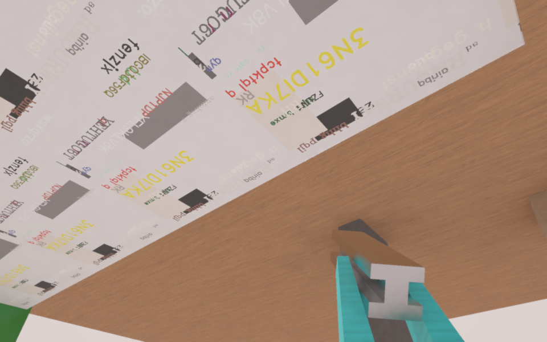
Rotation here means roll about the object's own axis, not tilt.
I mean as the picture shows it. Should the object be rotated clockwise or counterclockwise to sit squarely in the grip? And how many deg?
5.5° counterclockwise

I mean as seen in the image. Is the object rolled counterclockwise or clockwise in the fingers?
clockwise

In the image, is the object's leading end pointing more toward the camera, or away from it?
away

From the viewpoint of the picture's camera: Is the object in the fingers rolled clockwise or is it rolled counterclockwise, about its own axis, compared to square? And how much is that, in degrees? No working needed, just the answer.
5.5° clockwise
